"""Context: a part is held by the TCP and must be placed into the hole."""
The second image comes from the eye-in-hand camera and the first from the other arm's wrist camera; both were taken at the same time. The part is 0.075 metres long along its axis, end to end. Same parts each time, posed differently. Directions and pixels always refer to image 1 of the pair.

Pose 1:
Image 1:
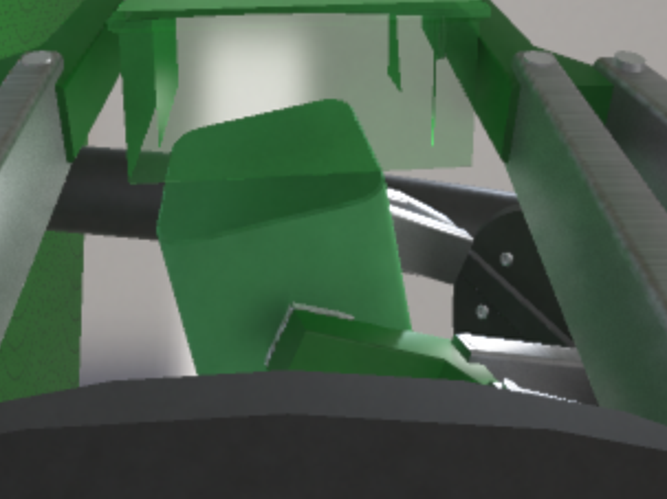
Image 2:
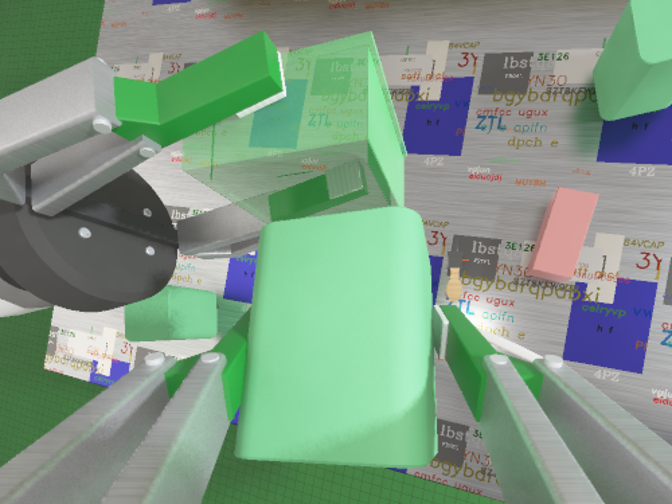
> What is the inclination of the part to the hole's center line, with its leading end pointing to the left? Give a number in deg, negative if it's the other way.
10.5
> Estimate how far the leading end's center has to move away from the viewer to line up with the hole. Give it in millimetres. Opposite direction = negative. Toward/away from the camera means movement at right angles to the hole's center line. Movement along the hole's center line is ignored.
-16.3
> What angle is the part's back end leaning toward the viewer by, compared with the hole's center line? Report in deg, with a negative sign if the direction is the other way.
-2.4
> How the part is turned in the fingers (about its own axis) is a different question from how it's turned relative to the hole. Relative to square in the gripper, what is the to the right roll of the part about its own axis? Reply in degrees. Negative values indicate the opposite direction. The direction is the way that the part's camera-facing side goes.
-15.7
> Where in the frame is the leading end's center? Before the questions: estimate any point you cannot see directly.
[266, 157]
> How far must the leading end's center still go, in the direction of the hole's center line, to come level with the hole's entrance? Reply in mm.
22.0 mm

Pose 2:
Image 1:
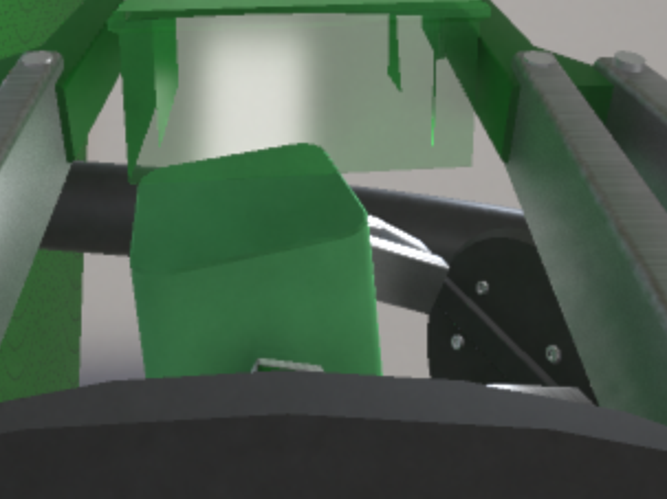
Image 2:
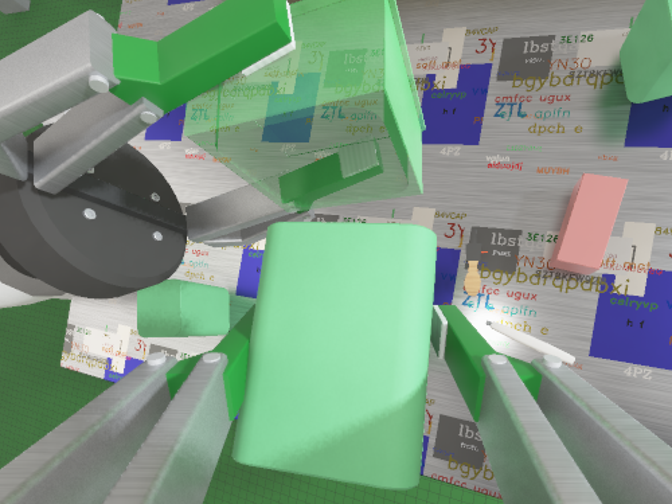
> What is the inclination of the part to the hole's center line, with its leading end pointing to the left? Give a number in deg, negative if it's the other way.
4.8
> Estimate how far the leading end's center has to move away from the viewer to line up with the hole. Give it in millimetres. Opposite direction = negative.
-11.0
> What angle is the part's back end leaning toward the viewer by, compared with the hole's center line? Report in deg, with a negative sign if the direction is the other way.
4.4
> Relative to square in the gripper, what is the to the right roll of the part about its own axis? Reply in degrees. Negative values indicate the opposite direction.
-11.7
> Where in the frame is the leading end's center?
[242, 194]
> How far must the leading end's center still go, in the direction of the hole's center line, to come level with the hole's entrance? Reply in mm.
29.7 mm

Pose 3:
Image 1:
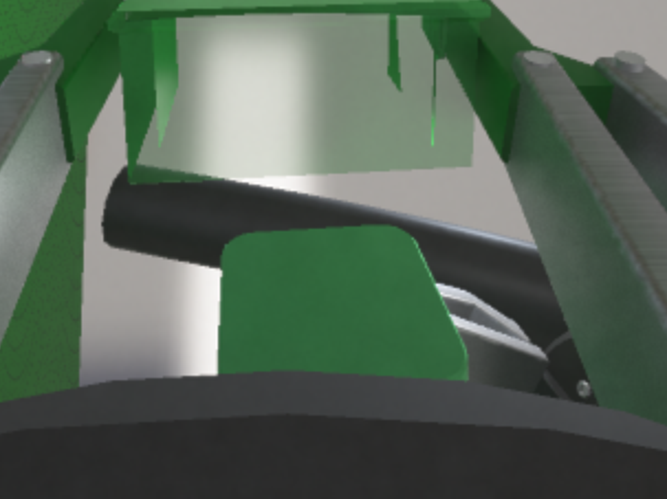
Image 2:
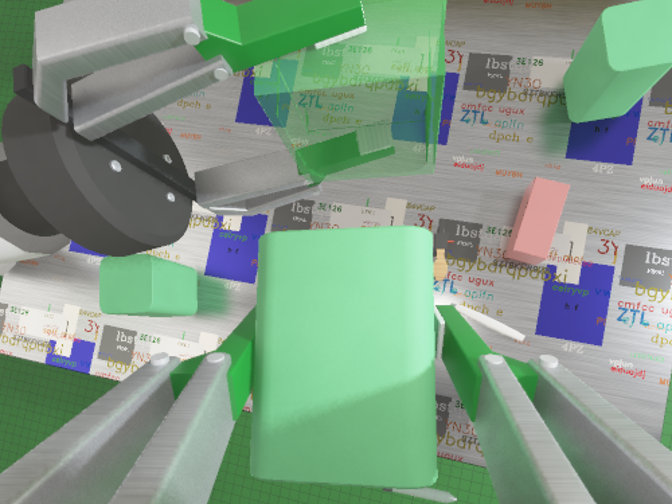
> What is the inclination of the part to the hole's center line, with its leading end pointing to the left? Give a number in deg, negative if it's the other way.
0.0
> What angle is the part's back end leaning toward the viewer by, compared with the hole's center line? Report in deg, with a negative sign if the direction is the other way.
0.0
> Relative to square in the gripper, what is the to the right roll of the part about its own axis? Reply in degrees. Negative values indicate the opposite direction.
-8.9
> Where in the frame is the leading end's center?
[330, 293]
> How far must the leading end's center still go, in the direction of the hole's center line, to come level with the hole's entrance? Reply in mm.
52.0 mm

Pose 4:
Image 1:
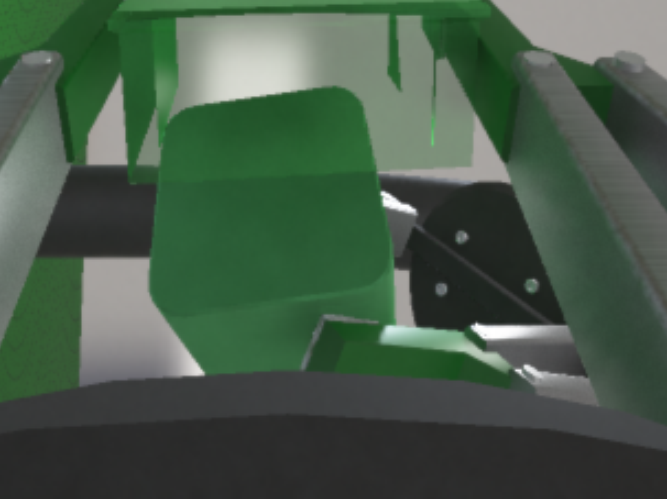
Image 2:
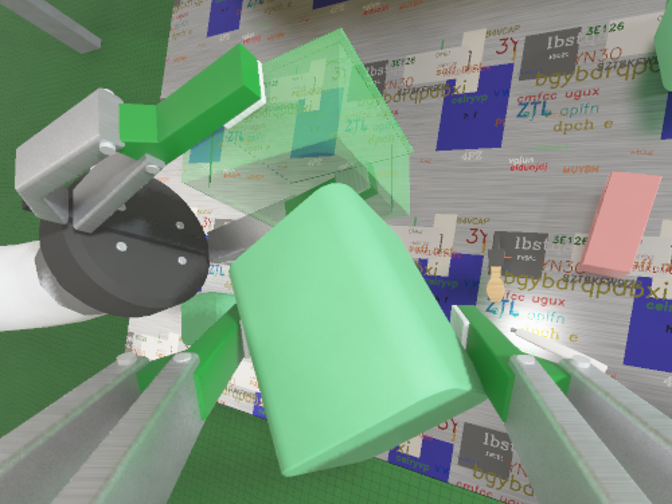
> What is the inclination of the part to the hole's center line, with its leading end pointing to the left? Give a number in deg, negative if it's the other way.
7.6
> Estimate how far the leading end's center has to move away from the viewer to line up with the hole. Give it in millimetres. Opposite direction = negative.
-2.8
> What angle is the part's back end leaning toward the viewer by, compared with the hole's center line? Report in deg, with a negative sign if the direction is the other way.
-30.1
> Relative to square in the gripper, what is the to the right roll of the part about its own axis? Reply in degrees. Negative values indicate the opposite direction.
-33.3
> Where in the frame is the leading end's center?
[265, 183]
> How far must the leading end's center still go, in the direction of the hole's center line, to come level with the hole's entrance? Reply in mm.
22.1 mm

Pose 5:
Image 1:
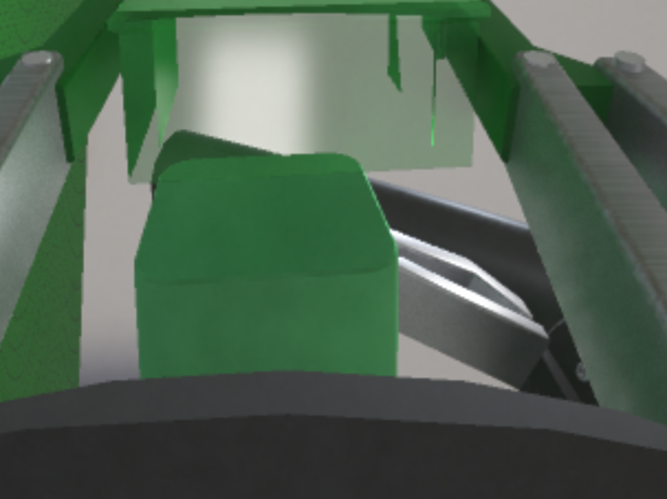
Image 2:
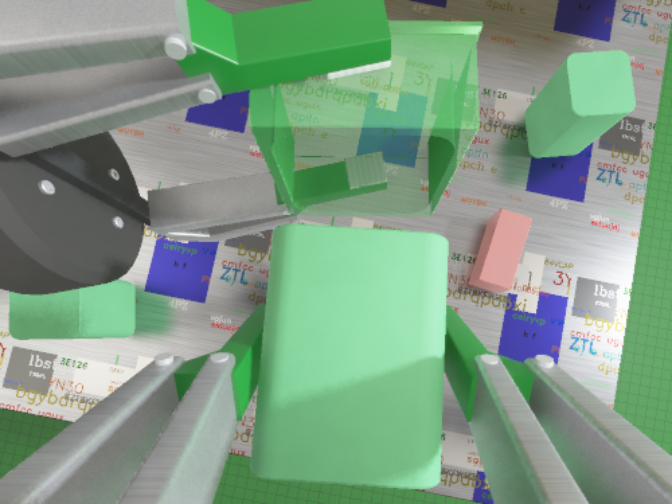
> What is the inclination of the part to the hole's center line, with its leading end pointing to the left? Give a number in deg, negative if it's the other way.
0.2
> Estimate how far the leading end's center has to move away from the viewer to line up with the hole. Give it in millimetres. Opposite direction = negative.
0.9
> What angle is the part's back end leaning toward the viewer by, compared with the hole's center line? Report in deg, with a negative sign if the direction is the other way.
3.4
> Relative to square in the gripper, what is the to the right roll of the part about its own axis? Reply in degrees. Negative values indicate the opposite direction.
0.0
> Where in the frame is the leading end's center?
[264, 203]
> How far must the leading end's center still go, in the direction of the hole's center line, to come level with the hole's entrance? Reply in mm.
25.4 mm
